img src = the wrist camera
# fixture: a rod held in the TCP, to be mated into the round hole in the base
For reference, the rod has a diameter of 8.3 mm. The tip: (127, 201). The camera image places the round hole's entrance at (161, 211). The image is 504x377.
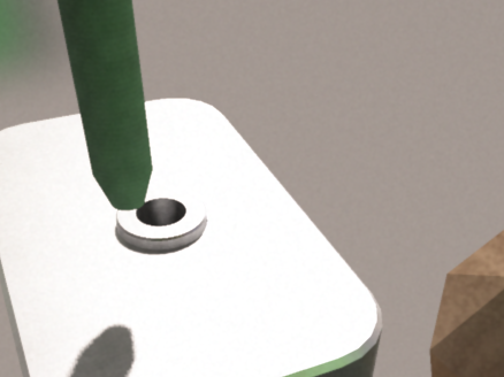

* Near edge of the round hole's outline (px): (163, 226)
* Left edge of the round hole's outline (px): (135, 214)
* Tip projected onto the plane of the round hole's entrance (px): (139, 267)
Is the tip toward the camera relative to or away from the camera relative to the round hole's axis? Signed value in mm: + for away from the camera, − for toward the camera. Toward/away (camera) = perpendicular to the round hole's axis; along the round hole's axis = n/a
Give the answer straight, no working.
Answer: -14
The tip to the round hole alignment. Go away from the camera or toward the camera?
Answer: Away
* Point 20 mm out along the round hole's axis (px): (146, 98)
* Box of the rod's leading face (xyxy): [110, 193, 144, 211]
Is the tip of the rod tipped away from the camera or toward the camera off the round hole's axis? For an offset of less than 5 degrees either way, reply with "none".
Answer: none
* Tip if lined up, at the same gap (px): (152, 148)
